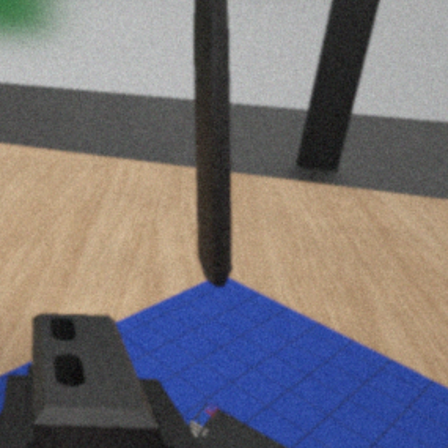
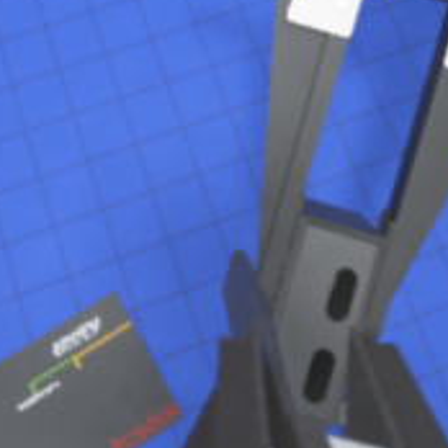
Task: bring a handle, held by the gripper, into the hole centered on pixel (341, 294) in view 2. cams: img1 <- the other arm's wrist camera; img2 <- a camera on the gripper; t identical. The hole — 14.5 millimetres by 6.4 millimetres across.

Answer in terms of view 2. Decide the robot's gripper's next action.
Tilt the handle's rear end 4.6° to the left, pivoting on its leading end. Move the handle 28.2 mm to the right and 10.3 mm toward the bottom of the picture. Then slide it straight in.
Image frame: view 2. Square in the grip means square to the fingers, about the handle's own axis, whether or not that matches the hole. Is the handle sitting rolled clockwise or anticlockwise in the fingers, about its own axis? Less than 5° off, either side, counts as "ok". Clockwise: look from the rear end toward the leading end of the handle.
Clockwise
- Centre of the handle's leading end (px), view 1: (214, 281)
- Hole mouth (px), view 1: (69, 369)
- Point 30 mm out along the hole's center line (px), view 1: (73, 236)
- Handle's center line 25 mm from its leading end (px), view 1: (212, 163)
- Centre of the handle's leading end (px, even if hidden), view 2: (233, 271)
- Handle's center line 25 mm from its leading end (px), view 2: (241, 297)
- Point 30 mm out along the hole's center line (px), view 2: (357, 325)
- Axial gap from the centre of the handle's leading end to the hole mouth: 21.4 mm
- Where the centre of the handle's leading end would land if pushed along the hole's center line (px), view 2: (234, 254)
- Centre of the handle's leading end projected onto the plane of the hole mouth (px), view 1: (208, 377)
